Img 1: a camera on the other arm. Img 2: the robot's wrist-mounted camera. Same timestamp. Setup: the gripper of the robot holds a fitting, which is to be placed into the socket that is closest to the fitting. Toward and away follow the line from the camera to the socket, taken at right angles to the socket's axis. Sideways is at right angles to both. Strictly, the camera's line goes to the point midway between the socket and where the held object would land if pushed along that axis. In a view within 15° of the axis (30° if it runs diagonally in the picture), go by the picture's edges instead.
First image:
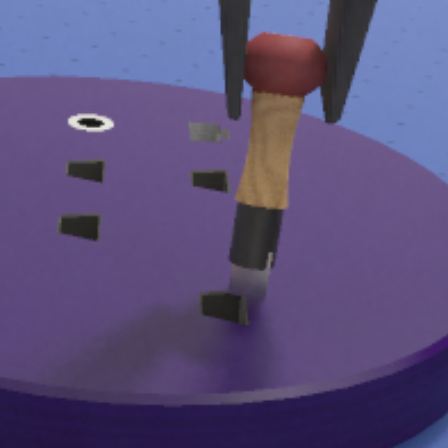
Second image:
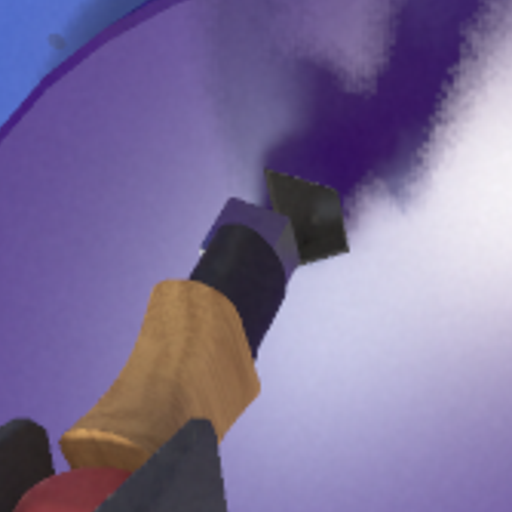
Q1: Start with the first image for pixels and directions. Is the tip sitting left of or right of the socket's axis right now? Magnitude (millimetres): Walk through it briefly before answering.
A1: Tip at (246, 292), socket at (223, 305)
Gap along the axis ≈ 2.7 mm
Pushed straight in, it lands at (244, 306)
Its miss has a component of 21.9 px right
Scale that way ≈ 5.79 px/mm
Offset = 21.9 / 5.79 = 3.8 mm
=> right, 3.8 mm
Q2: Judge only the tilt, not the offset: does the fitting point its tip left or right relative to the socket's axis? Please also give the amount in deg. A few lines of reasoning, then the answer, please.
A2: Tip at (246, 292)
30 mm back along its center line: (274, 120)
If it were straight, that would be at (268, 129)
The difference has a component of 4.7 px right
At about 6.05 px/mm, that's 4.7 / 6.05 = 0.8 mm
Its rear end leans asin(0.8 / 30) = 2° that way, so its tip points left
=> left, 2°
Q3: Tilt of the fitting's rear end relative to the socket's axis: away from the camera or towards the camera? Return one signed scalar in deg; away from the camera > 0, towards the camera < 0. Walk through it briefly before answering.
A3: If it were straight, the fitting would be seen about 63° from end-on
It's seen about 79° from end-on
Its rear end leans 79 - 63 = 16° away from the camera, so its tip points towards the camera
=> 16
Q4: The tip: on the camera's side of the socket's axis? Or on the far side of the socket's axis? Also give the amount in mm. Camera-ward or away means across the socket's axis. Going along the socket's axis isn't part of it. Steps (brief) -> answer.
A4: The first image: tip at (246, 292), socket at (223, 305)
The second image: tip at (268, 233), socket at (309, 220)
Let g be the gap along the axis, d the offset away from the first image's camera, and s the offset to the right in the first image
s ≈ 3.8 mm
In the first image it looks 2.7 mm out along the axis: 0.89 g + 0.46 d = 2.7
In the second image it looks -2.7 mm across the axis (right is positive): 0.56 d - 0.83 s = -2.7
Solving: g = 2.6 mm, d = 0.8 mm
=> far side, 0.8 mm
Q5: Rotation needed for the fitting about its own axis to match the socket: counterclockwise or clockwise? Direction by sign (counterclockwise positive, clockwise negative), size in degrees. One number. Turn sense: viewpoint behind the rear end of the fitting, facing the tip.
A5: 7
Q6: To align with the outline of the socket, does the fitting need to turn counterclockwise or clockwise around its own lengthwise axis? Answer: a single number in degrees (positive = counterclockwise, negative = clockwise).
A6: 7
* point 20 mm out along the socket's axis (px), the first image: (236, 199)
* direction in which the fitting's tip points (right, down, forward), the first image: [-0.14, 0.97, 0.18]
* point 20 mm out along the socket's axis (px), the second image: (236, 316)
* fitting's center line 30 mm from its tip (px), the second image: (149, 452)
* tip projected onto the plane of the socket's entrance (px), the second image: (277, 222)
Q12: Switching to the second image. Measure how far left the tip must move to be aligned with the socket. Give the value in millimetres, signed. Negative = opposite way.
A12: -2.7
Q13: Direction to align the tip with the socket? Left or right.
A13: right
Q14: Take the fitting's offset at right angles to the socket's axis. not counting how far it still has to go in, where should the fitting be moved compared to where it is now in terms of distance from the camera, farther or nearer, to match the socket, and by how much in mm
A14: nearer, 2.8 mm
